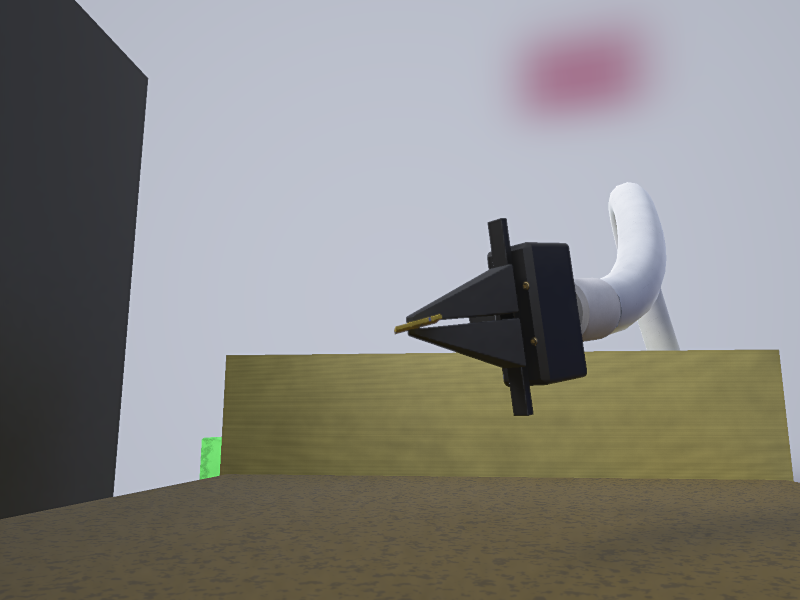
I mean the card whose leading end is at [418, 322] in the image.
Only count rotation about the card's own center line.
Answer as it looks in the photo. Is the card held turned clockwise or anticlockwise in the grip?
Anticlockwise
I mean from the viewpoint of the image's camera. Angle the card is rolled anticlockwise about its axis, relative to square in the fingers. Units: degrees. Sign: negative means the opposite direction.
8
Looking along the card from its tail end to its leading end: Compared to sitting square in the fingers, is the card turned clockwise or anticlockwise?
Clockwise
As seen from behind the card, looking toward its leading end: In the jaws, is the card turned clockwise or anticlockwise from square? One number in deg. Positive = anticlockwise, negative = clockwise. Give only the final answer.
-8
